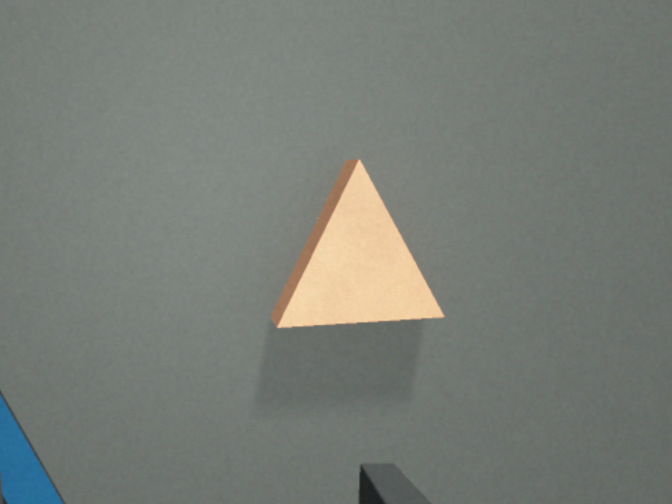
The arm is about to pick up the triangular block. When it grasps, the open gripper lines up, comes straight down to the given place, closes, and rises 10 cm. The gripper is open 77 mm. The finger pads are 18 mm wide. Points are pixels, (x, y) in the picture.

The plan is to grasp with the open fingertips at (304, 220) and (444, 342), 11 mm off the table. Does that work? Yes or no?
Yes
